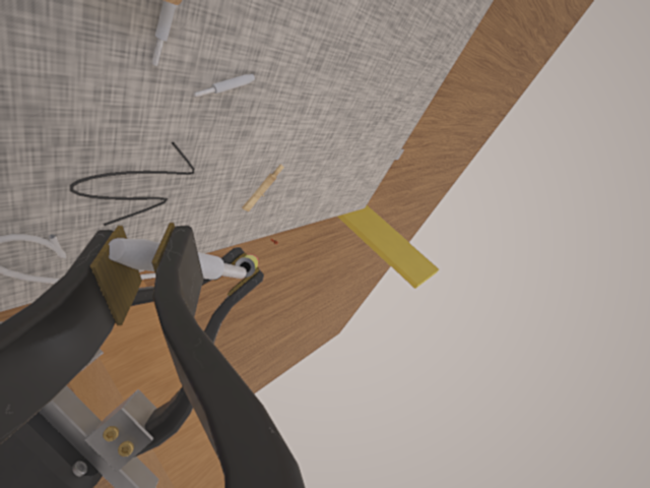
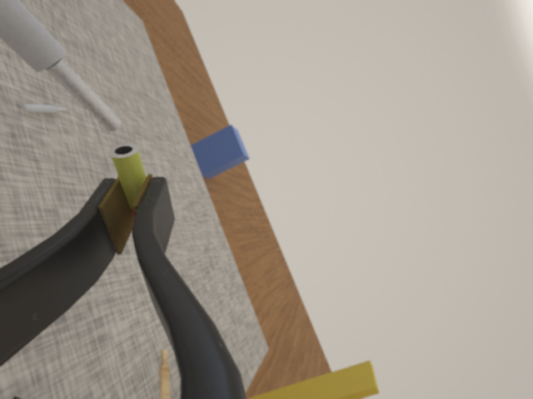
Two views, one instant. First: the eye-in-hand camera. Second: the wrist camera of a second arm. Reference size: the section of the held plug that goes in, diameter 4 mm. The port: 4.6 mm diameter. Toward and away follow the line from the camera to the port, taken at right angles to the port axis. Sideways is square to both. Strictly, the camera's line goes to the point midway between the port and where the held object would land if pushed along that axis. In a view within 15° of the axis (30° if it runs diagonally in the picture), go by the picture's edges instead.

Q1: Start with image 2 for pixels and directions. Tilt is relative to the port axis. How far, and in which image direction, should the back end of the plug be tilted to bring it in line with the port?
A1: 25.2° to the right

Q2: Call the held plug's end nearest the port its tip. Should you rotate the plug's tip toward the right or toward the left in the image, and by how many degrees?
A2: Toward the left, 25.2°

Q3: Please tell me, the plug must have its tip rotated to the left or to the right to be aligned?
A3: To the left.

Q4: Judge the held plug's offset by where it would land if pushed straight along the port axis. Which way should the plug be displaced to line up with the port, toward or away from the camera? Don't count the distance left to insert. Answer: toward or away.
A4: away
